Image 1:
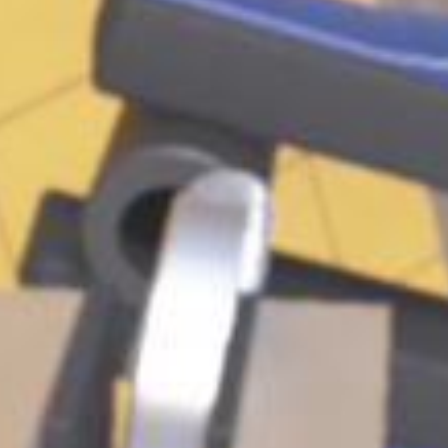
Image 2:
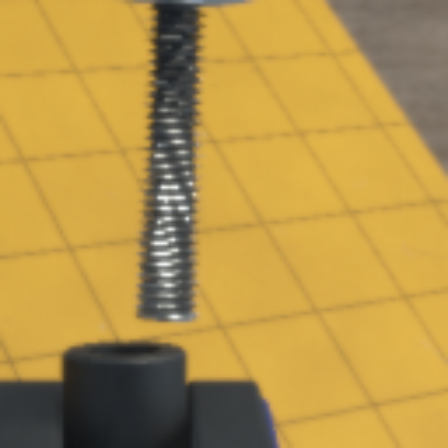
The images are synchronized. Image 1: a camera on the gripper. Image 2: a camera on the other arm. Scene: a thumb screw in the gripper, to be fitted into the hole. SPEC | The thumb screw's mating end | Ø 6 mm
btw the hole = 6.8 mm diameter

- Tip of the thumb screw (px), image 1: (227, 213)
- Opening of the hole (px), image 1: (169, 235)
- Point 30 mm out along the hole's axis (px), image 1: (114, 432)
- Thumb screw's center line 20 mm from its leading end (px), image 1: (199, 318)
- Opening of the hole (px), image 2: (124, 349)
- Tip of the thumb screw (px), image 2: (166, 318)
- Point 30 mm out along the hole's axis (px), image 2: (119, 30)
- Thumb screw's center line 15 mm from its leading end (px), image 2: (172, 156)
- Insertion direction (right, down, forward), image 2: [0.01, 1.00, 0.05]
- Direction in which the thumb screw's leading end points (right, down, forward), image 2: [-0.04, 1.00, 0.03]
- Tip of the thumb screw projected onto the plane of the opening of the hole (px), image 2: (166, 354)
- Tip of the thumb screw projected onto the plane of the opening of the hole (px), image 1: (232, 195)

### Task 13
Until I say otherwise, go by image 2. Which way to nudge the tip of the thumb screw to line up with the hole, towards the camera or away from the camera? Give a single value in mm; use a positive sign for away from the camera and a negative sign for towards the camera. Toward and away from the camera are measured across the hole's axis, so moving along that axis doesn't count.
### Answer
2.9

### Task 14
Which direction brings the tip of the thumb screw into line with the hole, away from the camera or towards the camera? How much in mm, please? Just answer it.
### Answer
2.9 mm away

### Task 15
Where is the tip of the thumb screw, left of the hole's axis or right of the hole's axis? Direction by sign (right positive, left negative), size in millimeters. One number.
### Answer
3.9

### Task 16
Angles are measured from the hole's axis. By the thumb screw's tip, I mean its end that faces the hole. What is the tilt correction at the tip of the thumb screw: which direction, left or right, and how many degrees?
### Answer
Right, 3°

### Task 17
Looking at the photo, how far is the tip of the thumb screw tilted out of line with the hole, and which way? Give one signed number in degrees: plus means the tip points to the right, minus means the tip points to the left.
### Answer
-3°

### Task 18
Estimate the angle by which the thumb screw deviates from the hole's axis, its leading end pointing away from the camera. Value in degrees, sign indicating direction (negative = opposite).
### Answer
-1
